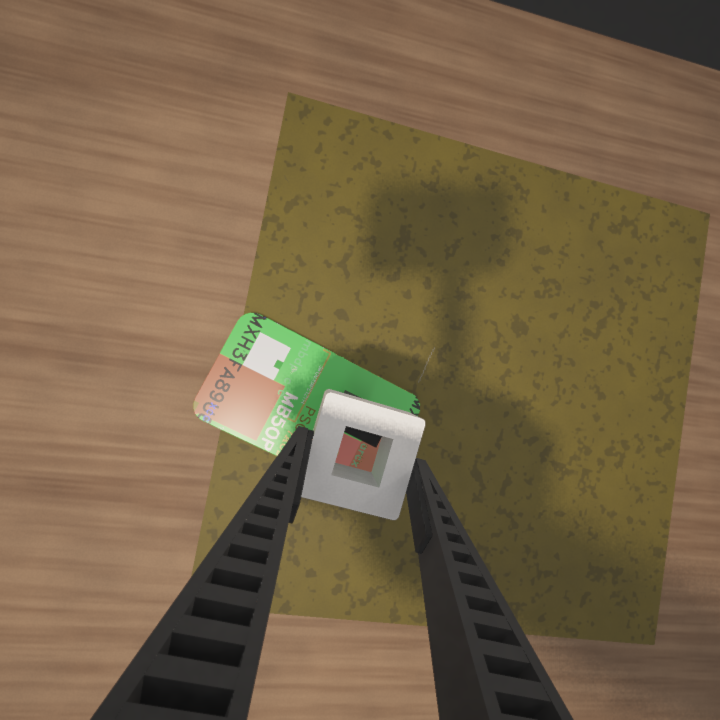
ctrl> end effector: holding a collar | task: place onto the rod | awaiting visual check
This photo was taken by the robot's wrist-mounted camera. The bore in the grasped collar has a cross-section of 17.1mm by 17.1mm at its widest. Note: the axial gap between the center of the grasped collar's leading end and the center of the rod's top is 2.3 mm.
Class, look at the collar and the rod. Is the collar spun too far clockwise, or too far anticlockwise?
anticlockwise
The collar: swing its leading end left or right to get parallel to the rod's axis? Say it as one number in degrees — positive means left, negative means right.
1
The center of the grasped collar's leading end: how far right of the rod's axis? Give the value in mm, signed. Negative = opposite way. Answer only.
-5
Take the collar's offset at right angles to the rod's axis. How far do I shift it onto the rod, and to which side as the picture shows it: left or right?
5 mm to the right
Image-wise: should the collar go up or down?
Up
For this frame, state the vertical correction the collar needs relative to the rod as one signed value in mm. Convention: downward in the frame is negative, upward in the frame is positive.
+8 mm
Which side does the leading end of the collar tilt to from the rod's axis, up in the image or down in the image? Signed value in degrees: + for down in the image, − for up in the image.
-1
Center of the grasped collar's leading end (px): (356,445)
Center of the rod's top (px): (368,423)
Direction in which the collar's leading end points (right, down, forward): [-0.12, 0.01, 0.99]
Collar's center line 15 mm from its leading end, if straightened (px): (362,454)
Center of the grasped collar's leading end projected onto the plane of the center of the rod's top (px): (355,444)
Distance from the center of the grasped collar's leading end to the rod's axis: 10 mm
